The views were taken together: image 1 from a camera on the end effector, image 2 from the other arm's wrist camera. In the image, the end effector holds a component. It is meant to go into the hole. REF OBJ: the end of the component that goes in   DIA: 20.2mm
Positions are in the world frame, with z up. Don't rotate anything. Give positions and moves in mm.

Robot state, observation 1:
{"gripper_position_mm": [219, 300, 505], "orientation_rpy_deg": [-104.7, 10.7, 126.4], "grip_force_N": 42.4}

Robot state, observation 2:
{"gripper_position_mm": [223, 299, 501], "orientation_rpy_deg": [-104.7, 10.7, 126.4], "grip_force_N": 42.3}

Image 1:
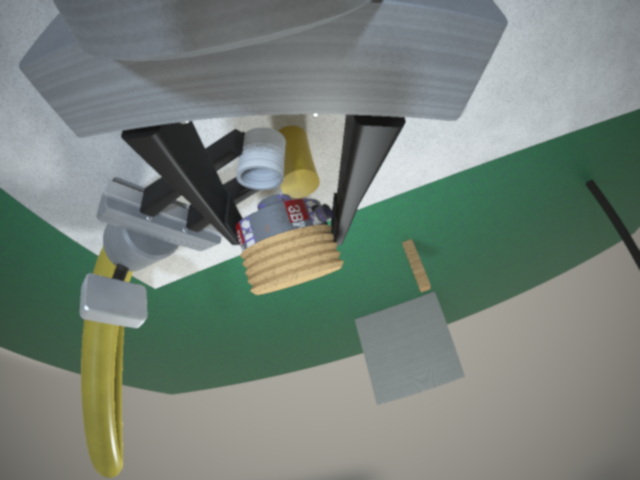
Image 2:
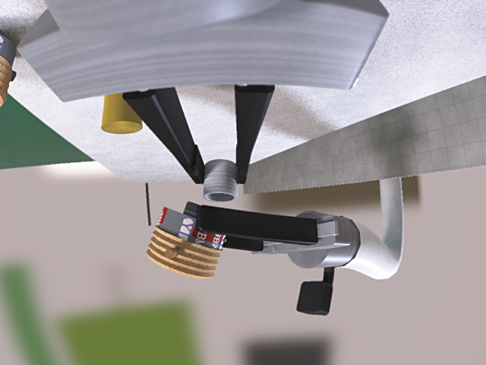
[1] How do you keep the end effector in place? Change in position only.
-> [0, 0, 0]
